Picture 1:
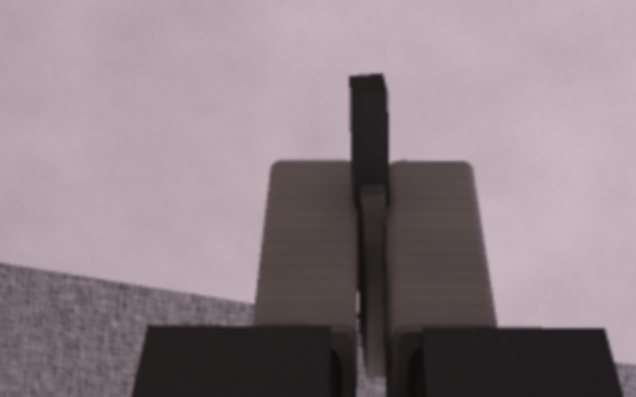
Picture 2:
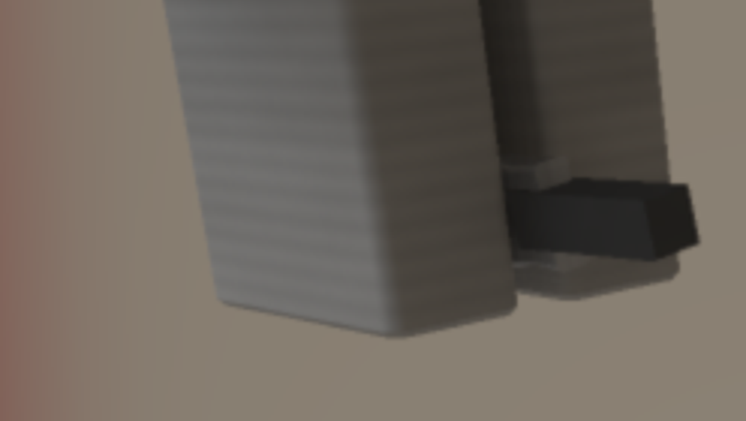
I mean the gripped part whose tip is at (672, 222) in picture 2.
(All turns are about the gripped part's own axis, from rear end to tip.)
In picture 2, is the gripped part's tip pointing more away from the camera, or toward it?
Toward
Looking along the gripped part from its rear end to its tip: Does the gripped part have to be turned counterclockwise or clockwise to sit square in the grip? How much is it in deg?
7 degrees counterclockwise
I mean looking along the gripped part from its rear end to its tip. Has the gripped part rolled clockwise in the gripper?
Yes
